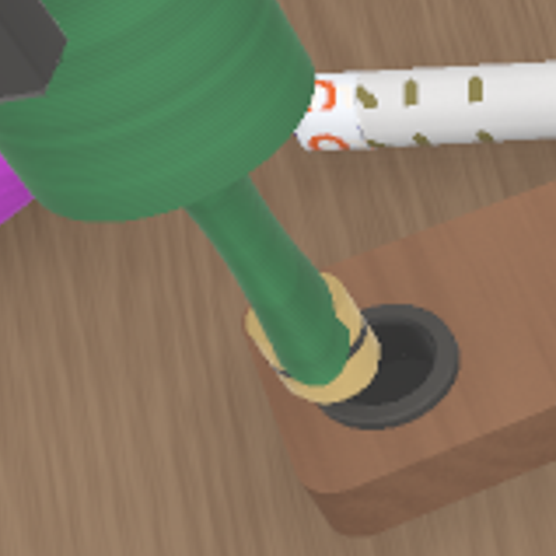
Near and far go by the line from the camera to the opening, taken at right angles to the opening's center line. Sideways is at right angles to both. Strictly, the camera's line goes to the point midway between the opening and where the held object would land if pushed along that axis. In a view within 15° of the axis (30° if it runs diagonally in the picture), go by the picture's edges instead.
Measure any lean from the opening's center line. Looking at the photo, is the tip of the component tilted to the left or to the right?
To the right.
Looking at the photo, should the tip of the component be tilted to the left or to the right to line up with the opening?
To the left.
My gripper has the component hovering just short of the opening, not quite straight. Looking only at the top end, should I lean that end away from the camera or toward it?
Toward the camera.
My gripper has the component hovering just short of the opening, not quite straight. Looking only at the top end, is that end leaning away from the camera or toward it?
Away from the camera.
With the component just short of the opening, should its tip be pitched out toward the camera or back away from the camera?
Back away from the camera
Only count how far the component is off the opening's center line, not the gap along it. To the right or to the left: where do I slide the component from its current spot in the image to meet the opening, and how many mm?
To the right, 5.1 mm
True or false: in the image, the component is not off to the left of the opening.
False
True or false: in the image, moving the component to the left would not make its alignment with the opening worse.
False
